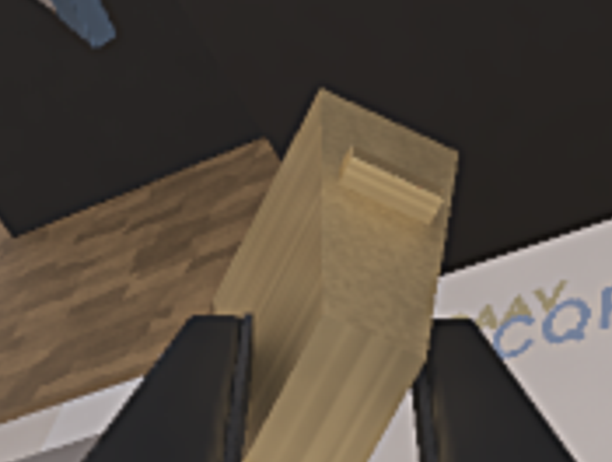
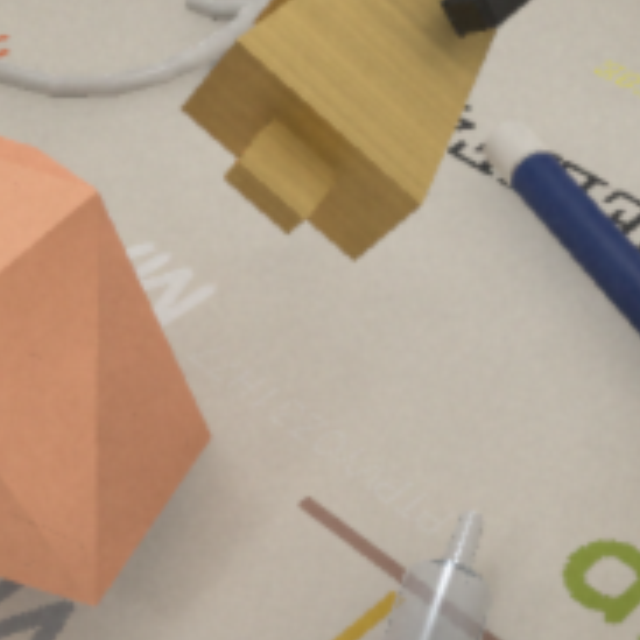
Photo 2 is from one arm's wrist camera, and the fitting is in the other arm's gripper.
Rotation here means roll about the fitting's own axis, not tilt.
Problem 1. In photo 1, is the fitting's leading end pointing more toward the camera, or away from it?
away

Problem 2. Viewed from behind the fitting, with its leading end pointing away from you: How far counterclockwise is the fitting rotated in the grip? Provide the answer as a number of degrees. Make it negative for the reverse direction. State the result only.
-26
